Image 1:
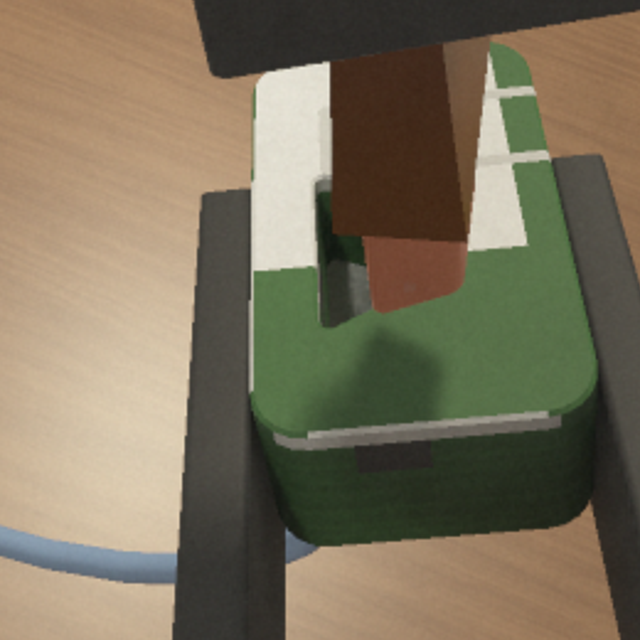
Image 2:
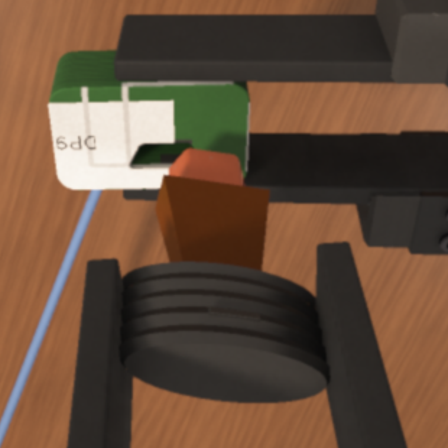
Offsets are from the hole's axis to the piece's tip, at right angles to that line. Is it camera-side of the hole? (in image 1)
Yes.
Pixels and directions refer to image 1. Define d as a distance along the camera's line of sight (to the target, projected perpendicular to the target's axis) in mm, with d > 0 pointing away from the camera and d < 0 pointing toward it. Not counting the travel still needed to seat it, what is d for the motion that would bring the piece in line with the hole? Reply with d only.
9
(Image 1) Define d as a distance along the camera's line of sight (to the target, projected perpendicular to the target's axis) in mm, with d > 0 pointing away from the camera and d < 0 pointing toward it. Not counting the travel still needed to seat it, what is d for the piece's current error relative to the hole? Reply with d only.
-9
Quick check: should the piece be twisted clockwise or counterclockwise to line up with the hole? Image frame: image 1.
counterclockwise
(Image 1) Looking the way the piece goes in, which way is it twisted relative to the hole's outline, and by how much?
Clockwise, 12°
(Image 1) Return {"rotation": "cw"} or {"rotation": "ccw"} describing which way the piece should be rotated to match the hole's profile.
{"rotation": "ccw"}
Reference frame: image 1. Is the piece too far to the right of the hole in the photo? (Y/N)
Y
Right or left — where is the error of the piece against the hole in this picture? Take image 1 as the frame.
Right
